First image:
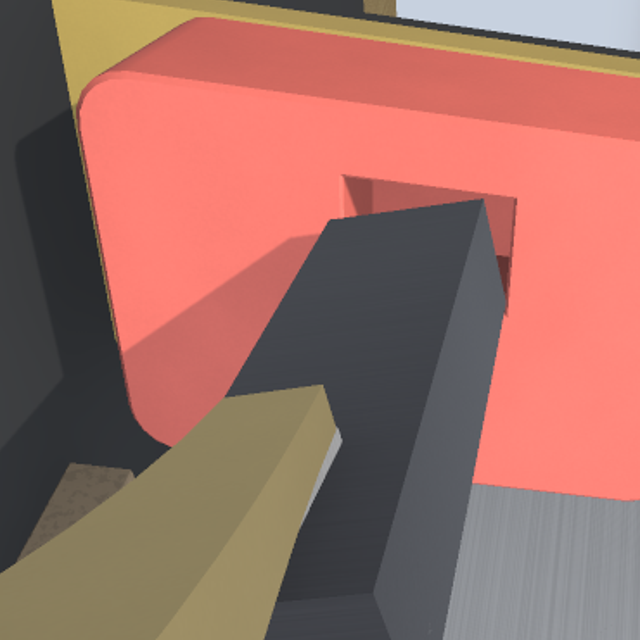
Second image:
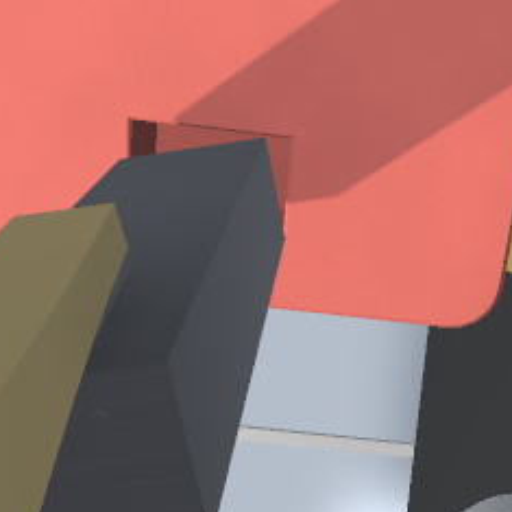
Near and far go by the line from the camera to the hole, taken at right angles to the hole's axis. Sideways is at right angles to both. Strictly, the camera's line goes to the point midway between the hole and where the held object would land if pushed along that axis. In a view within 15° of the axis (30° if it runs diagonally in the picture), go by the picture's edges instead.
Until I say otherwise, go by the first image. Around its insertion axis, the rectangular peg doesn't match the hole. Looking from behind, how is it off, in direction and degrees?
Counter-clockwise by 16°
